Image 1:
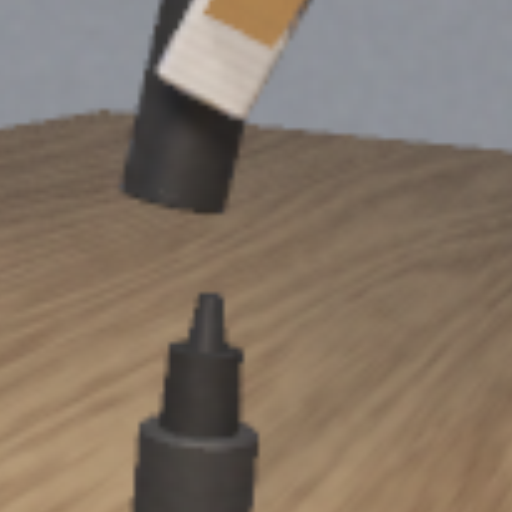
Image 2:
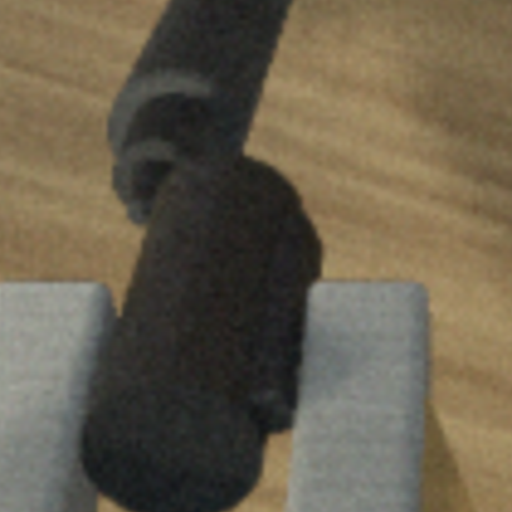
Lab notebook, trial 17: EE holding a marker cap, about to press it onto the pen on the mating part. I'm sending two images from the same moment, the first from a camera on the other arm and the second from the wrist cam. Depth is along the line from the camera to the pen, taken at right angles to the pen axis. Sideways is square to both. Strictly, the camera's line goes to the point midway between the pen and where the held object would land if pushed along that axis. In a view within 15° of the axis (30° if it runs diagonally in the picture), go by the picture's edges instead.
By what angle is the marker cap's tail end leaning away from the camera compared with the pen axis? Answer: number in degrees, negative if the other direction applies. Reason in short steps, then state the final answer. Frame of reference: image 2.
If it were straight, the marker cap would be seen about 30° from end-on
It's seen about 38° from end-on
Its tail end leans 38 - 30 = 8° away from the camera, so its leading end points toward the camera
Answer: +8
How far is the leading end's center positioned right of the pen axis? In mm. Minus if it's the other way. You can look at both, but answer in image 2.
+7.9
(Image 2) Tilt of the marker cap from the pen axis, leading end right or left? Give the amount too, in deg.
3° left
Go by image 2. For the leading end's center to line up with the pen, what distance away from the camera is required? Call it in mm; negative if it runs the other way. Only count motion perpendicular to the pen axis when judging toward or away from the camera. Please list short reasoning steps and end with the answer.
Image 2: leading end at [230, 213], pen at [141, 212]
Image 1: leading end at [171, 201], pen at [210, 295]
Let g be the gap along the axis, d the offset away from image 2's camera, and s the offset to the right in image 2
s ≈ 7.9 mm
In image 2 it looks -2.8 mm out along the axis: 0.52 g + 0.86 d - 0.04 s = -2.8
In image 1 it looks 11.7 mm out along the axis: 0.98 g - 0.06 d + 0.18 s = 11.7
Solving: g = 9.9 mm, d = -8.9 mm
Answer: +8.9
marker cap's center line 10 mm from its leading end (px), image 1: [188, 125]
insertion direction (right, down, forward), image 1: [-0.06, 0.97, 0.22]
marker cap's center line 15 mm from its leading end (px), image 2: [203, 325]
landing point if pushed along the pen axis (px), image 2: [246, 163]
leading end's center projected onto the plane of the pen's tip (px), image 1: [165, 276]
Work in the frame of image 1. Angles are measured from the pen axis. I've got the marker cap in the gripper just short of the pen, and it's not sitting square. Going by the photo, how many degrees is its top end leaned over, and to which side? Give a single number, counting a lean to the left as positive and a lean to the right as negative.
-8°
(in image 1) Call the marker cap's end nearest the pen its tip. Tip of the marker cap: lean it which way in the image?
Right
